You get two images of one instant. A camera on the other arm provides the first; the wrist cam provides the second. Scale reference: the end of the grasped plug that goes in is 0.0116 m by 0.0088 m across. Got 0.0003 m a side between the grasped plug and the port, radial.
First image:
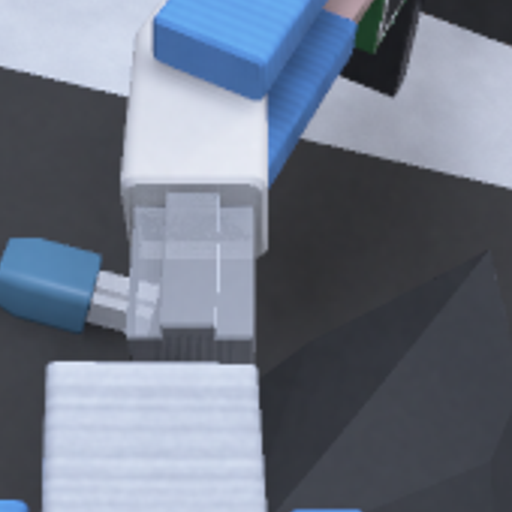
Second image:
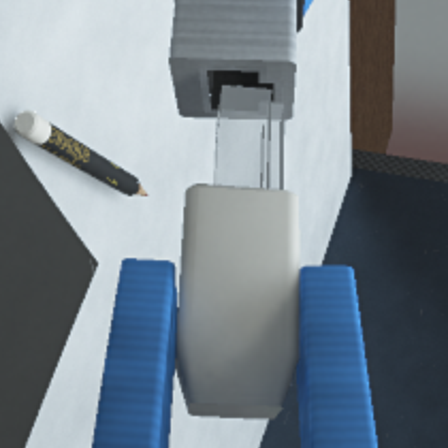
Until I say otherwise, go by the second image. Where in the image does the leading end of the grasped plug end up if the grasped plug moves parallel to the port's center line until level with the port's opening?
(244, 78)
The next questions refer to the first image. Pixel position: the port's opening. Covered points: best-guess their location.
(150, 407)
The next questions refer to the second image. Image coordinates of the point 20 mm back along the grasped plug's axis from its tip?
(237, 243)
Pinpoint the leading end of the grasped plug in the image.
(242, 108)
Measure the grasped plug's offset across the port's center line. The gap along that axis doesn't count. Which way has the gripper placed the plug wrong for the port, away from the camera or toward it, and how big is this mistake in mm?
Toward the camera, 3.9 mm.
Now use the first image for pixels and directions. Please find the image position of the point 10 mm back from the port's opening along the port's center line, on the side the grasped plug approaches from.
(149, 313)
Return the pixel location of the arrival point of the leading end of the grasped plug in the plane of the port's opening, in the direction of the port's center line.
(192, 400)
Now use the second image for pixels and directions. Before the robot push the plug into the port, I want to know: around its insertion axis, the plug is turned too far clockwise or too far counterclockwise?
Too far clockwise
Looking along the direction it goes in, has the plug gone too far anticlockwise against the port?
No
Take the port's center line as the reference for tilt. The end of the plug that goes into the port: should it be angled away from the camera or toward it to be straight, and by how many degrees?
Toward the camera, 3°
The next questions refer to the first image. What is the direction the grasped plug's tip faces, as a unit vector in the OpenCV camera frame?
[0.03, 0.77, -0.64]
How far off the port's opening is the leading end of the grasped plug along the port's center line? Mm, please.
4.6 mm
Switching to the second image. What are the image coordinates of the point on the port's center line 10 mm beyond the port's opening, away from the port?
(231, 154)
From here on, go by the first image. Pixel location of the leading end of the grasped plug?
(191, 355)
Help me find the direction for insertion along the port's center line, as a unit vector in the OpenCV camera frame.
[0.08, 0.77, -0.63]
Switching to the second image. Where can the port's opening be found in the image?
(233, 91)
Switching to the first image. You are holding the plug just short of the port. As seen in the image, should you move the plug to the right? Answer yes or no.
No
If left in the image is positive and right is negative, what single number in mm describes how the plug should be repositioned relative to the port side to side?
+3.9 mm
